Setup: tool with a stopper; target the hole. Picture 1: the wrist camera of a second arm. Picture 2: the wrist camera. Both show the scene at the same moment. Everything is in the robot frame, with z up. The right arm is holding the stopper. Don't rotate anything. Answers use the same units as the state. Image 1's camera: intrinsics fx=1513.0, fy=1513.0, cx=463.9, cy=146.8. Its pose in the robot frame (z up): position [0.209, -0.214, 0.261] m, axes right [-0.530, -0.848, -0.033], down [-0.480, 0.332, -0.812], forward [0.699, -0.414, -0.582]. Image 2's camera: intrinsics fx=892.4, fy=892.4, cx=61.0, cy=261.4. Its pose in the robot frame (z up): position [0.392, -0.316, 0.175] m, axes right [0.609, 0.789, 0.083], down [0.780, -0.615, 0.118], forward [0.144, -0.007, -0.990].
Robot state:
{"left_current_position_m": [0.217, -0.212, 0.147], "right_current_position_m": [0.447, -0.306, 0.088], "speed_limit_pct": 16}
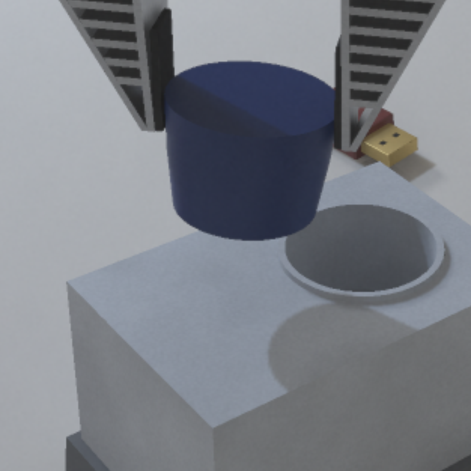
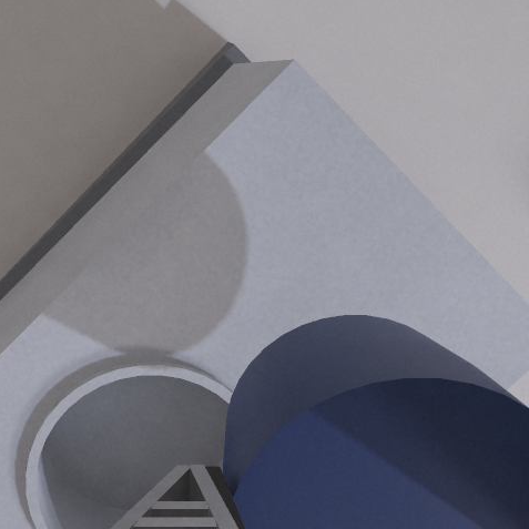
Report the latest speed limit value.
16%
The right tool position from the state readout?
[0.447, -0.306, 0.088]
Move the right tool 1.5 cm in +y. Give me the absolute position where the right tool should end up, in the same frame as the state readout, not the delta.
[0.447, -0.291, 0.088]
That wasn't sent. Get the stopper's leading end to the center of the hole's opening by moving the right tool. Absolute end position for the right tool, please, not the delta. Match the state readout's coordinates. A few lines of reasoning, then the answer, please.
Now at [0.447, -0.306, 0.088]
Move by [0.000, -0.025, -0.023]
x: 0.447 + 0.000 = 0.447
y: -0.306 - 0.025 = -0.331
z: 0.088 - 0.023 = 0.065
Answer: [0.447, -0.331, 0.065]
